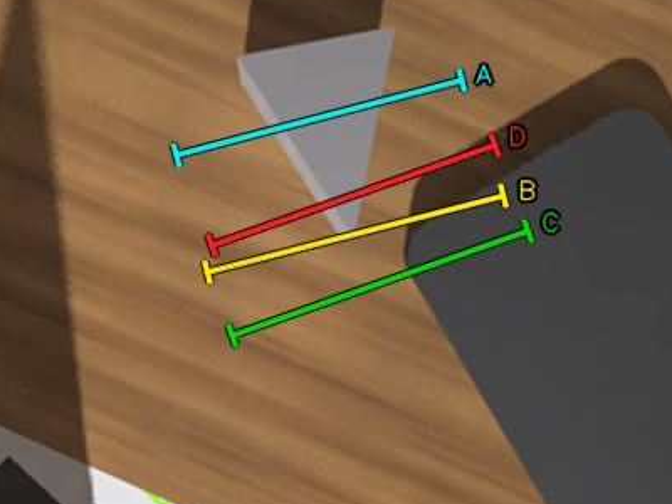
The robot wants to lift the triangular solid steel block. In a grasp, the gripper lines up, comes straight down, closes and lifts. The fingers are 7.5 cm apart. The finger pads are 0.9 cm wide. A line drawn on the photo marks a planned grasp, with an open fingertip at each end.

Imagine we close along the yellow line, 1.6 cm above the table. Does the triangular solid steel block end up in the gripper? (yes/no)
yes
